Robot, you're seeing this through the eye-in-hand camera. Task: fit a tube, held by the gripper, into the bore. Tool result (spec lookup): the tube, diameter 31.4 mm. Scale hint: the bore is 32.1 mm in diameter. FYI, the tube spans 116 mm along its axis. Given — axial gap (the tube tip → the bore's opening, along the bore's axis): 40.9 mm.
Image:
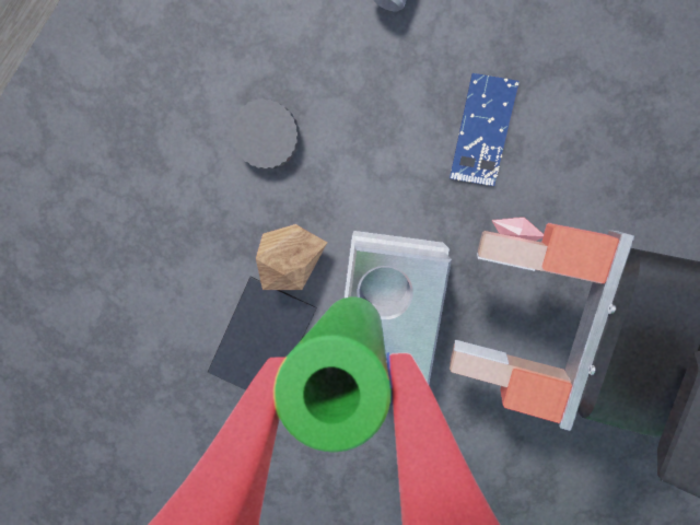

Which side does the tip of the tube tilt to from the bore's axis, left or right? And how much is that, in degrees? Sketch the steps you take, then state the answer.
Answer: Tip at (352, 326)
50 mm back along its center line: (346, 344)
If it were straight, that would be at (348, 367)
The difference has a component of 1.0 px left
At about 2.38 px/mm, that's 1.0 / 2.38 = 0.4 mm
Its rear end leans asin(0.4 / 50) = 0° that way
Final answer: 0°
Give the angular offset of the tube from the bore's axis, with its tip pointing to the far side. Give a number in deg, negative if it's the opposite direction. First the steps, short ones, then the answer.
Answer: Tip at (352, 326)
50 mm back along its center line: (346, 344)
If it were straight, that would be at (348, 367)
The difference has a component of 21.7 px to the near side
At about 2.22 px/mm, that's 21.7 / 2.22 = 9.8 mm
Its rear end leans asin(9.8 / 50) = 11° that way, so its tip points to the far side
Final answer: 11
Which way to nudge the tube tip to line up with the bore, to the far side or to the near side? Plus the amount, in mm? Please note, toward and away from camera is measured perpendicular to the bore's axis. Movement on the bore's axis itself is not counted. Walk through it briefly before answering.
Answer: Tip at (352, 326), bore at (385, 292)
Gap along the axis ≈ 40.9 mm
Pushed straight in, it lands at (355, 303)
Its miss has a component of 10.4 px to the far side
Scale that way ≈ 1.54 px/mm
Offset = 10.4 / 1.54 = 6.8 mm
Final answer: 6.8 mm to the near side
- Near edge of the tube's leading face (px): (352, 296)
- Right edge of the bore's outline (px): (410, 292)
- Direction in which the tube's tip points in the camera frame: [0.06, -0.01, 1.00]
